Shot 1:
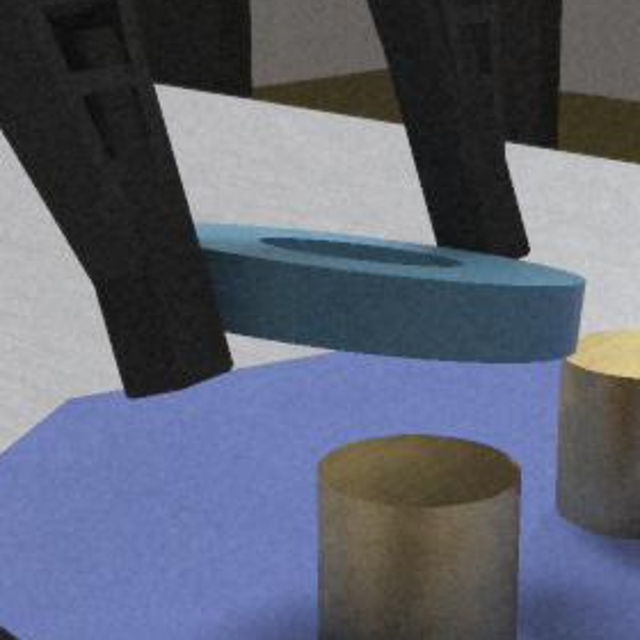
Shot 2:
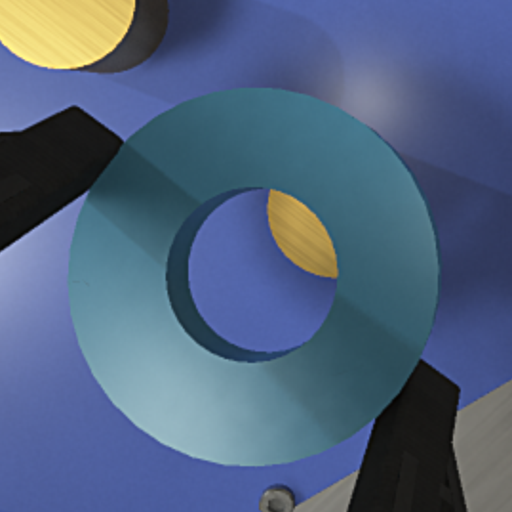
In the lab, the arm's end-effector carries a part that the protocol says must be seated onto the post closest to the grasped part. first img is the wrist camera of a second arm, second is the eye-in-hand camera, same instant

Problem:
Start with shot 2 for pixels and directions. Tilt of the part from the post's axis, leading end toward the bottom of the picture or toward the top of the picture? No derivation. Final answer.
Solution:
down
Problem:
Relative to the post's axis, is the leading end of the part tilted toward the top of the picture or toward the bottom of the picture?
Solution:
down
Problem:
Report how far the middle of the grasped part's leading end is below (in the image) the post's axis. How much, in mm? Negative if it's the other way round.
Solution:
+6.7
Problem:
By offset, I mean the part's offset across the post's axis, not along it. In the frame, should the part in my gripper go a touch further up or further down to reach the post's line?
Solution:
up
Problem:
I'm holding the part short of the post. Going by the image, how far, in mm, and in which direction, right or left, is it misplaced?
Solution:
9.5 mm, left
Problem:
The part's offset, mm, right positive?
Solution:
-9.5 mm
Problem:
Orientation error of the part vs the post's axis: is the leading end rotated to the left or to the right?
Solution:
right
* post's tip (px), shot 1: x=418, y=468
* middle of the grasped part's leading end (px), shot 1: x=353, y=322
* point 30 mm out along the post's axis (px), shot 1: x=421, y=197
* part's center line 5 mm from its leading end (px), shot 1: x=358, y=278
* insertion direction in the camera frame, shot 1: [0.01, 0.96, 0.29]
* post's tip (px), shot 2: x=338, y=209
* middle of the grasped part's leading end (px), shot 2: x=267, y=269
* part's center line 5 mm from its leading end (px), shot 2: x=257, y=272
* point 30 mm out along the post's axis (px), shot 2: x=330, y=240
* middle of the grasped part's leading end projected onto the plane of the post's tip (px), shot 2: x=278, y=252
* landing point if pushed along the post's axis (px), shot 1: x=353, y=439
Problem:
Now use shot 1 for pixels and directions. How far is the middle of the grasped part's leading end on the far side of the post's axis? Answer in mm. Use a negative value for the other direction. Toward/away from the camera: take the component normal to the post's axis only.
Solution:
+9.1
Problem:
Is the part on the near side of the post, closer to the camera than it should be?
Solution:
No
